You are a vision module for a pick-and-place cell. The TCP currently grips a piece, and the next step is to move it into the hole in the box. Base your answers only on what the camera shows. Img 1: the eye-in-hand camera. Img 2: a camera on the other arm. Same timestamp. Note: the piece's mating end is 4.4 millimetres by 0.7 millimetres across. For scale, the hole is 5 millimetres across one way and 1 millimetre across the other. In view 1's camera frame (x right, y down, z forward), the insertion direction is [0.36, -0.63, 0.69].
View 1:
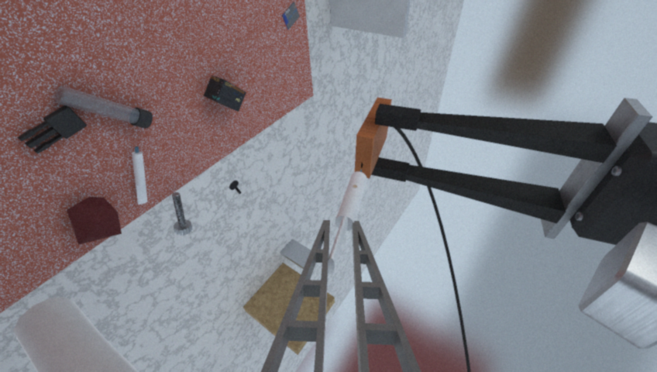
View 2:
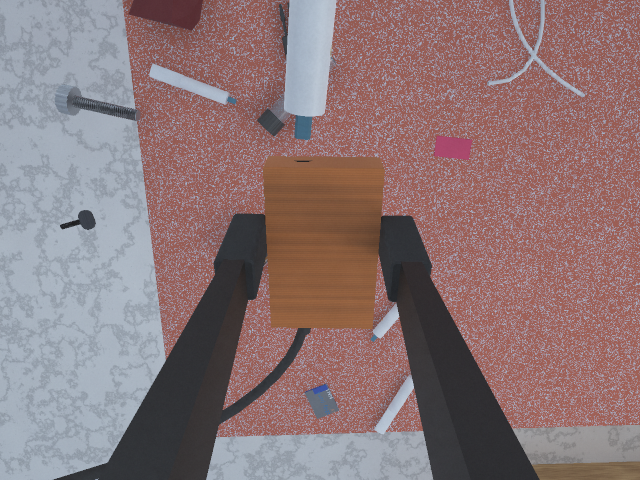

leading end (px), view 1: [361, 171]
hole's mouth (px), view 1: [361, 165]
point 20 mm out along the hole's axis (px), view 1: [352, 184]
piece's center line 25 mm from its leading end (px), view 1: [353, 196]
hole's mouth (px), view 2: [302, 161]
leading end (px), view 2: [302, 138]
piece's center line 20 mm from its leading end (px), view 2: [308, 59]
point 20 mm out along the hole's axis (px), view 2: [301, 85]
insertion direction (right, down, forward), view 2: [-0.01, 0.89, 0.46]
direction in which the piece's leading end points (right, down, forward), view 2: [-0.10, 0.84, 0.54]
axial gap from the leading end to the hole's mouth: 6.5 mm
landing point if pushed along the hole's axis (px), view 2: [302, 162]
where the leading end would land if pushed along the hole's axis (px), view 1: [363, 165]
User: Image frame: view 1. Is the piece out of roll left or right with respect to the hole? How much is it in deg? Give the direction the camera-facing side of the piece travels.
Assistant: Unclear from this view: somewhere between 2 deg left and 33 deg right. A closer look or another angle would help.
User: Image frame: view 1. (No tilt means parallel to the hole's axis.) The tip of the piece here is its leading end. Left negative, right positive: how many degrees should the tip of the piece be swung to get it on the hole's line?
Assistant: 4°
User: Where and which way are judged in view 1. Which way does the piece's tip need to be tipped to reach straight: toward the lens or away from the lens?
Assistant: Toward the lens, by 7°.
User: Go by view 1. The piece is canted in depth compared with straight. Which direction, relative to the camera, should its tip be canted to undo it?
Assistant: Toward the camera
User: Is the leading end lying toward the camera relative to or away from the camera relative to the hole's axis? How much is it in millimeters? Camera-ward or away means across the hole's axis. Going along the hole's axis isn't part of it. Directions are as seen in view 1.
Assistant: 0.3 mm toward
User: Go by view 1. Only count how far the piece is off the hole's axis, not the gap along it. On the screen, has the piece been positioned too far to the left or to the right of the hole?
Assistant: It has been positioned too far to the right.
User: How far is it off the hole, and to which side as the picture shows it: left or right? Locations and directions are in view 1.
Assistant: 1.2 mm to the right
